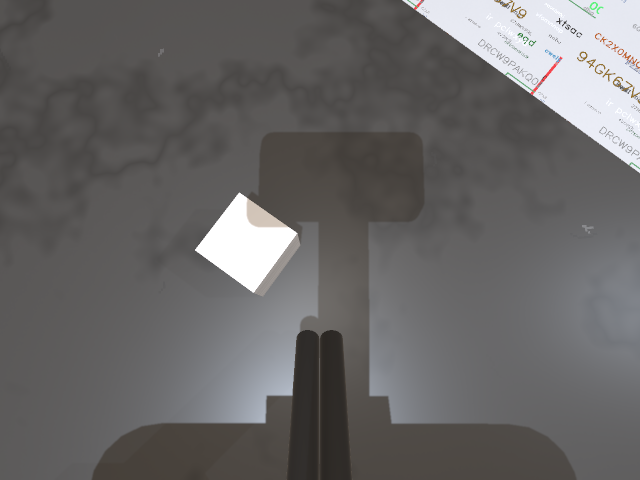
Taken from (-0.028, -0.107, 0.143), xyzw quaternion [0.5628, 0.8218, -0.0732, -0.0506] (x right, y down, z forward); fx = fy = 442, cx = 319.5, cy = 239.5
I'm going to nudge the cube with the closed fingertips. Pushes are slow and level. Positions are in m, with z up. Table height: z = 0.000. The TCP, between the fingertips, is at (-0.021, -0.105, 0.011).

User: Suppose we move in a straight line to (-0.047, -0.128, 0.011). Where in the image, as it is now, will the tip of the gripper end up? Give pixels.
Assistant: (280, 235)

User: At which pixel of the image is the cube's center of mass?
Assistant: (251, 247)

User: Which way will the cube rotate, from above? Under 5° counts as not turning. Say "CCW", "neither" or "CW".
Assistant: CCW
